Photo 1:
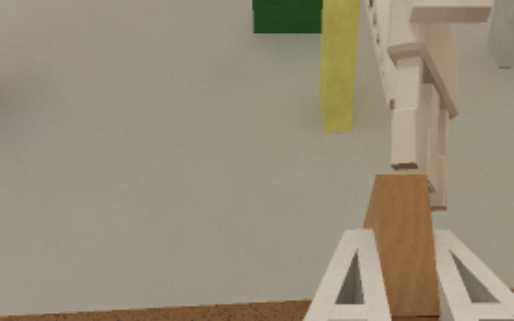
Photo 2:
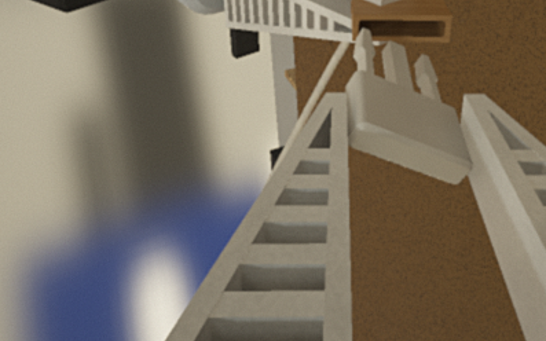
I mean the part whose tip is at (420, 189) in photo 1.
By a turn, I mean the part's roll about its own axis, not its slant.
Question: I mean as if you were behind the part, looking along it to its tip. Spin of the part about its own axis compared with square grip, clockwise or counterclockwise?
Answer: clockwise
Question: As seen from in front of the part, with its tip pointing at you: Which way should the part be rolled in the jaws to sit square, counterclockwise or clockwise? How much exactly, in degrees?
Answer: clockwise, 26°
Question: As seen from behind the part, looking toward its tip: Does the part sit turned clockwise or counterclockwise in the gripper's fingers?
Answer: clockwise
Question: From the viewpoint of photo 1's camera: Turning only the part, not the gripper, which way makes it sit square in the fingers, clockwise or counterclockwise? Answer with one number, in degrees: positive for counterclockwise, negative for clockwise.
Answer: -26
